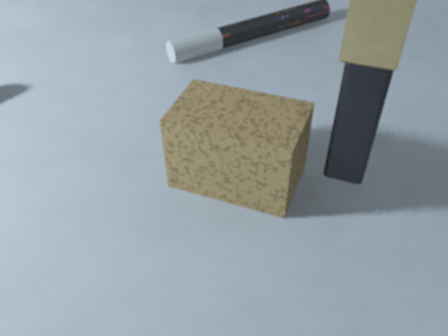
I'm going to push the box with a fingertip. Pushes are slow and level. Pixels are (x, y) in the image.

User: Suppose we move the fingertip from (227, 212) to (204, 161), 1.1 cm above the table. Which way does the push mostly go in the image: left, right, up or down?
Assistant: up

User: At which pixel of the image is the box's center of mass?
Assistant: (237, 146)

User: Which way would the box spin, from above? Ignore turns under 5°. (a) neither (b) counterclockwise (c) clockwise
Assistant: c
